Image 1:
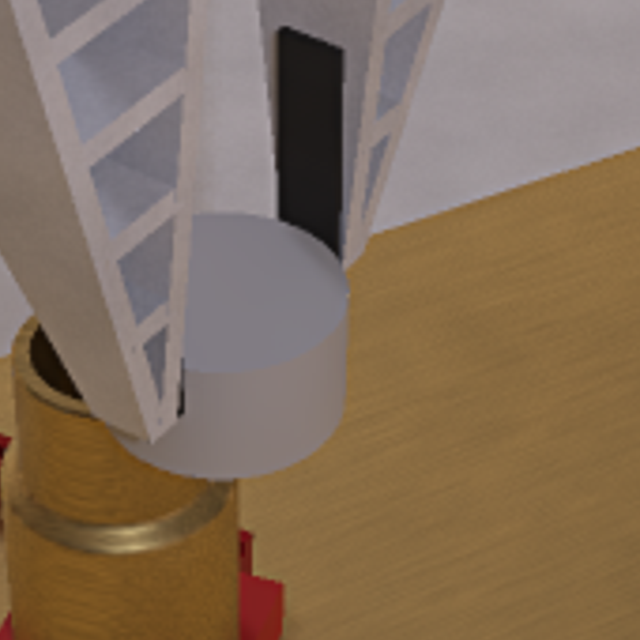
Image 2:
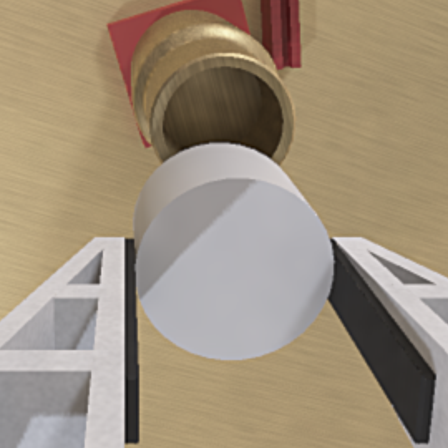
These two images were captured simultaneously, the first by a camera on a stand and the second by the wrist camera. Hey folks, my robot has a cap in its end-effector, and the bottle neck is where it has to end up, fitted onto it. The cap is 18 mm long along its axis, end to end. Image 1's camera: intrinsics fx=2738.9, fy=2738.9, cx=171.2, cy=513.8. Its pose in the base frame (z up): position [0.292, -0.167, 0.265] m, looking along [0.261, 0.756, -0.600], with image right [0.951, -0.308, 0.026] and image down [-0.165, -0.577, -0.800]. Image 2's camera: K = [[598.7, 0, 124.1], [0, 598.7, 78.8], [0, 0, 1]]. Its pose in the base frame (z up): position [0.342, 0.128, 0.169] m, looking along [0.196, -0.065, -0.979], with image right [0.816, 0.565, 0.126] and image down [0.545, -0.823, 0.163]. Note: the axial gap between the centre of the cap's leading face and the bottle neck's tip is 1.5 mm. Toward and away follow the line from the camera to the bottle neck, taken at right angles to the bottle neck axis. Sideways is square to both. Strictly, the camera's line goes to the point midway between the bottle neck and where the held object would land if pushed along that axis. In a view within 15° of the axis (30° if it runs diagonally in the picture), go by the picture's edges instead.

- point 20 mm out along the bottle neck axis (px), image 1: (107, 229)
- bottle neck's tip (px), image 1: (112, 348)
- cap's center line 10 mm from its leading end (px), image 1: (222, 338)
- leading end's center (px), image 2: (216, 223)
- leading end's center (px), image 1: (222, 397)

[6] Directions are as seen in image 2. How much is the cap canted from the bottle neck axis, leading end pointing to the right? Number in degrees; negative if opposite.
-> 0
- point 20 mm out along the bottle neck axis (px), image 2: (243, 162)
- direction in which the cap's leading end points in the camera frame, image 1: [0.02, 0.72, 0.69]
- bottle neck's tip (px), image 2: (222, 125)
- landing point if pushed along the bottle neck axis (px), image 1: (222, 406)

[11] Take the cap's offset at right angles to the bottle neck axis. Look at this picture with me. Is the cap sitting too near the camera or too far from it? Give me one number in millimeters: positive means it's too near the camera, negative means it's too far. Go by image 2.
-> -16.8 mm

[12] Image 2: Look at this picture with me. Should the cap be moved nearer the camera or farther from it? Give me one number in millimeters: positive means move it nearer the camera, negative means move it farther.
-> +16.8 mm
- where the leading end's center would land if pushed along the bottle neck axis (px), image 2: (215, 219)
